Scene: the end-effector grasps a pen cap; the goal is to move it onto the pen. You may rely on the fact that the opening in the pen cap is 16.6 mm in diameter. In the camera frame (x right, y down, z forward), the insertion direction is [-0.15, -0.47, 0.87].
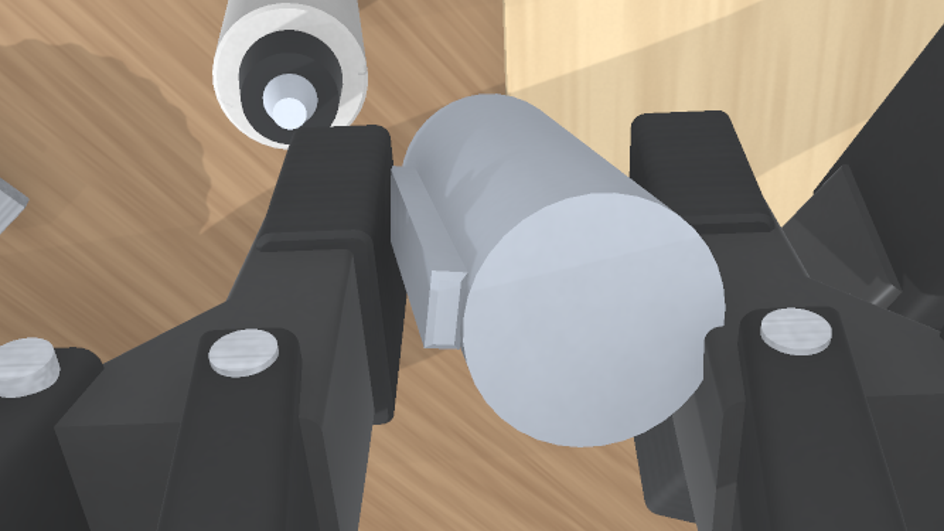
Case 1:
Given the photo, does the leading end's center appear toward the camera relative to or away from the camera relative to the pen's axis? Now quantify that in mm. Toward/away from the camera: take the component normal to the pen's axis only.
Toward, 2.5 mm

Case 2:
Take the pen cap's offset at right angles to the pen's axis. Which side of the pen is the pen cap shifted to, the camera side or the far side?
The camera side, 2.5 mm.

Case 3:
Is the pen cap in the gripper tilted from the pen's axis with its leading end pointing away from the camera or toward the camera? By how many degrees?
Away, 11°

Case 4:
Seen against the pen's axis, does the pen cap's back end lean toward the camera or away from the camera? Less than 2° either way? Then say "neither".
Toward

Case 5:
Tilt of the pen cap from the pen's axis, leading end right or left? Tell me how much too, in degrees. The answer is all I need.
Left, 3°

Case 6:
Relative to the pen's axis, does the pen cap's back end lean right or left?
Right
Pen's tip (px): (289, 113)
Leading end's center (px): (487, 180)
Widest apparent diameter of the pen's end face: 34 px
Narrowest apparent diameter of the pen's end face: 31 px
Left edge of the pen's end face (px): (272, 115)
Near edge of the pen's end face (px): (286, 98)
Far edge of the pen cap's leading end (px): (497, 262)
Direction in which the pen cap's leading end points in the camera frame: [-0.18, -0.30, 0.94]
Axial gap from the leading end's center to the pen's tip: 35.2 mm
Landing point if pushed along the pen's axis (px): (450, 75)
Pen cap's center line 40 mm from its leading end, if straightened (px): (562, 394)
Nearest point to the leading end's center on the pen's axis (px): (284, 229)
